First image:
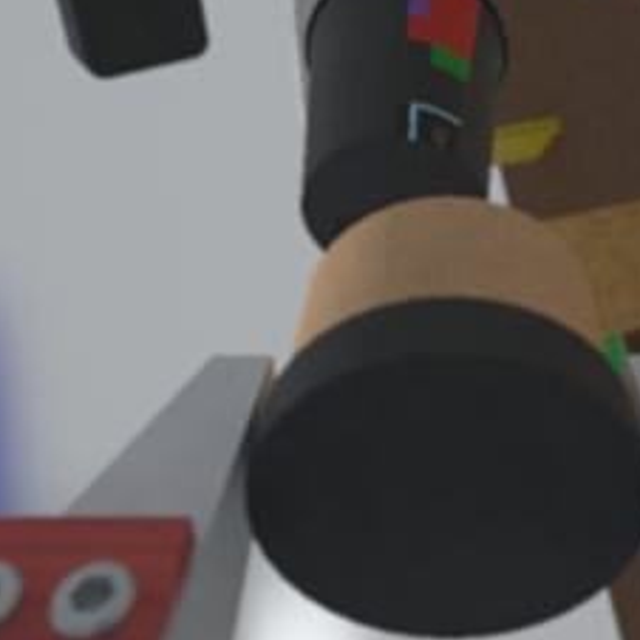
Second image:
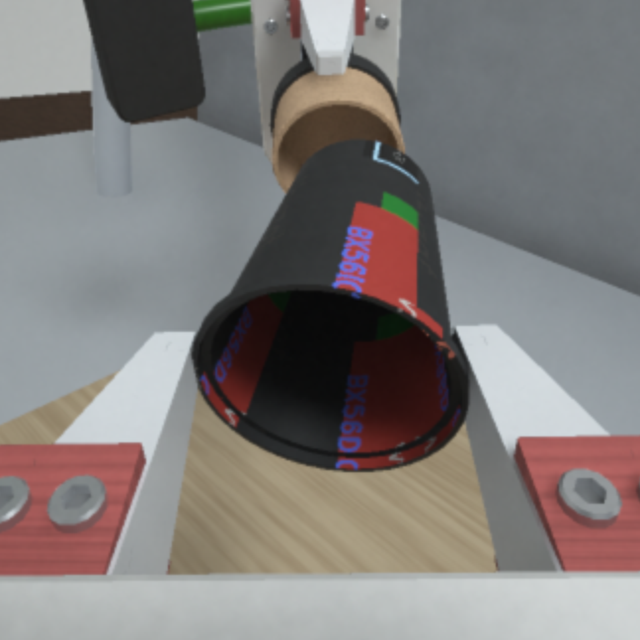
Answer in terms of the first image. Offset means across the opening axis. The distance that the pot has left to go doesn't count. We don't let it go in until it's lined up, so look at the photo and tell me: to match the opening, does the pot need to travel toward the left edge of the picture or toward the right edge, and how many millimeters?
Toward the right edge, 8.6 mm
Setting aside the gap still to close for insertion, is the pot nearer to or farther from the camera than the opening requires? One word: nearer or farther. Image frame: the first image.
farther
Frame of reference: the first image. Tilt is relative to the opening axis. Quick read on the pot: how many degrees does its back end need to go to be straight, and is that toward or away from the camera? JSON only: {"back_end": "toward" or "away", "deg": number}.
{"back_end": "away", "deg": 10}
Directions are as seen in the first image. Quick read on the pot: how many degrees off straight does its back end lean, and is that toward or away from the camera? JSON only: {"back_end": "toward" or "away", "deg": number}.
{"back_end": "toward", "deg": 10}
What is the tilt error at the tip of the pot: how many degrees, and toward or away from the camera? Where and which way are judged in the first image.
10° away from the camera
